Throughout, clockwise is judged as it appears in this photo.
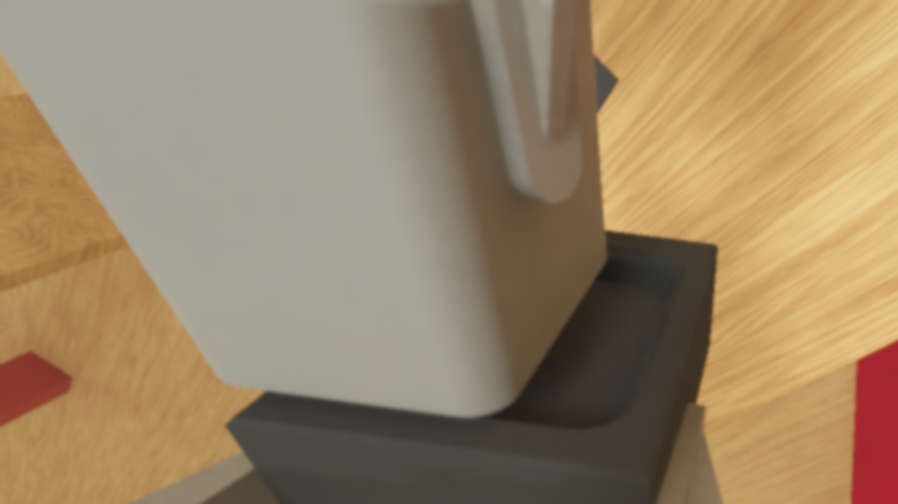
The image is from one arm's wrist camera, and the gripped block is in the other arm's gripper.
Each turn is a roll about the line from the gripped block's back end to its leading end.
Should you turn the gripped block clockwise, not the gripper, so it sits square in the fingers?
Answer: yes
